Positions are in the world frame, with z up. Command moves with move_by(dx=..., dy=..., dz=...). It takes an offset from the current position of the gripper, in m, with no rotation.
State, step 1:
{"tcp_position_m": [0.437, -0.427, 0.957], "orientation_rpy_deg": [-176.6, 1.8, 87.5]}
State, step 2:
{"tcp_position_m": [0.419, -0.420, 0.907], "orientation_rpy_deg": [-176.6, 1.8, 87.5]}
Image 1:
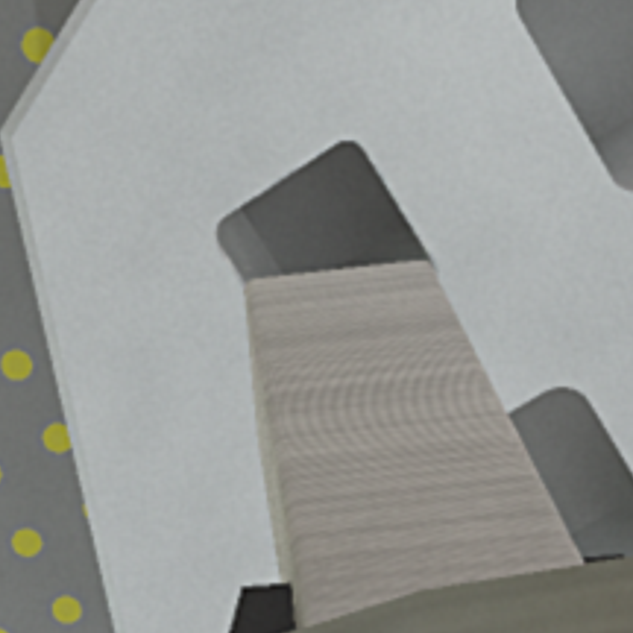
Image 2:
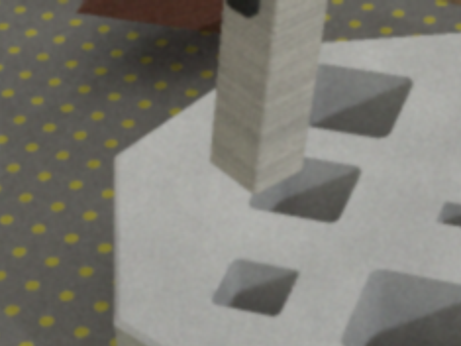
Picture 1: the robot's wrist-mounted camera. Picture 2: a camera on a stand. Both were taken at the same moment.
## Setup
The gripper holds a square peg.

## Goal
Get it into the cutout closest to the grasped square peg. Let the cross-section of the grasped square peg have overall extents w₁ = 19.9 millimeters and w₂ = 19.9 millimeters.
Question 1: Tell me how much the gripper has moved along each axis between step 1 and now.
[-0.018, 0.007, -0.050]
